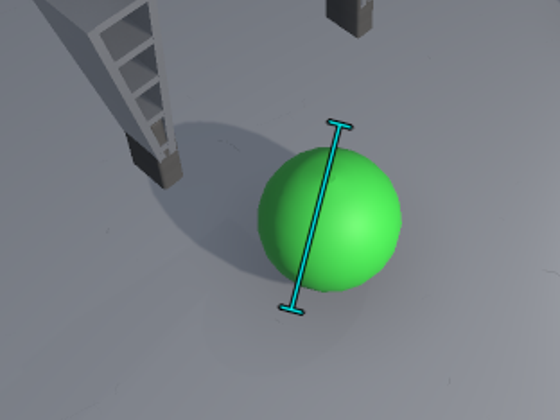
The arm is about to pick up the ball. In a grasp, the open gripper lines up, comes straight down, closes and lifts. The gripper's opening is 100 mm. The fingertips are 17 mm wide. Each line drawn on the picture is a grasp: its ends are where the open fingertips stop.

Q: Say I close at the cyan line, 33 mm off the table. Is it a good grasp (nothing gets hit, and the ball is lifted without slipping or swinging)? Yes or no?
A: Yes
